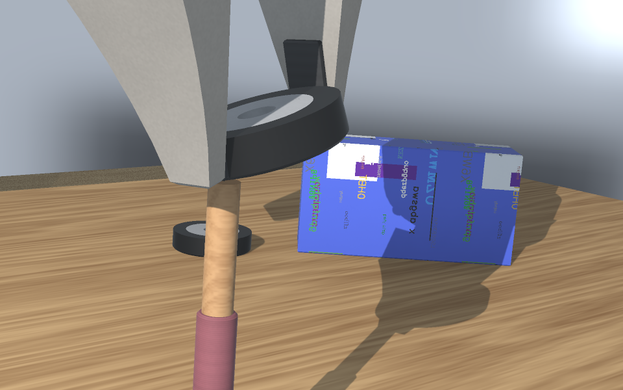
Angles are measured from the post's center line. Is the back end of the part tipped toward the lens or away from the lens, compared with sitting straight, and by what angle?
Toward the lens, 5.2°
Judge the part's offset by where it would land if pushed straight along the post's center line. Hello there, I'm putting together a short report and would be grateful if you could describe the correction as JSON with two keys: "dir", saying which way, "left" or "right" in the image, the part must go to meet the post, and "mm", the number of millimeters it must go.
{"dir": "left", "mm": 9.3}
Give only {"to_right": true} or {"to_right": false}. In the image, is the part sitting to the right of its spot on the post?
{"to_right": true}
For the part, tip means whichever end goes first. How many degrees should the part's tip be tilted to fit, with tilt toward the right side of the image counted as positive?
-18.3°
